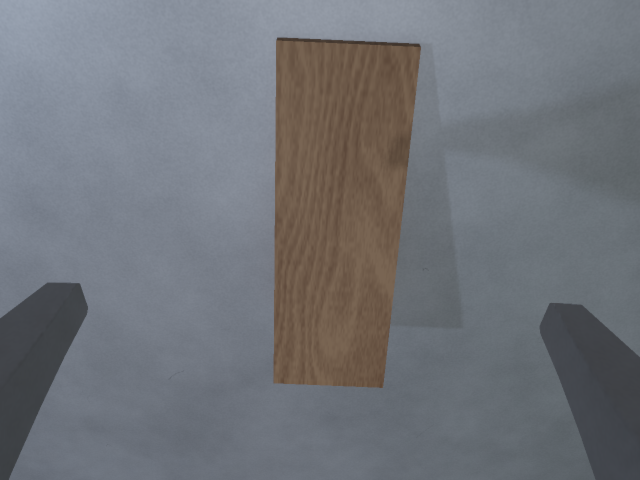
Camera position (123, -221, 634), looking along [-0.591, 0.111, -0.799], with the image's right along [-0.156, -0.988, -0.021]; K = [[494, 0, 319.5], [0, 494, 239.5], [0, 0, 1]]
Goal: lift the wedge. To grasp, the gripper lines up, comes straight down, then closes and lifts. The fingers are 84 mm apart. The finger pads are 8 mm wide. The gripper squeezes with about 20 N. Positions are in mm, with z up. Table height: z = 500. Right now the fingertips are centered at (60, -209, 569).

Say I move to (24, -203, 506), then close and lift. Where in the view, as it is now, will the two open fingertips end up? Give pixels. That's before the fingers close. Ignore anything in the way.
(191, 245) and (446, 256)

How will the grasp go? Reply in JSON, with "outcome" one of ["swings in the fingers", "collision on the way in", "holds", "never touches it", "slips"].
{"outcome": "holds"}

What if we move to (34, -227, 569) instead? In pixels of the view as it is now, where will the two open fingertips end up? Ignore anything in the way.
(217, 378) and (617, 394)

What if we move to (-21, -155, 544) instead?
(69, 437) and (321, 447)

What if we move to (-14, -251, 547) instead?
(355, 410) and (638, 422)

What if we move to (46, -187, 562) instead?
(29, 333) and (420, 349)

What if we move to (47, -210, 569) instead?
(119, 345) and (542, 362)

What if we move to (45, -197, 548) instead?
(100, 287) and (453, 302)
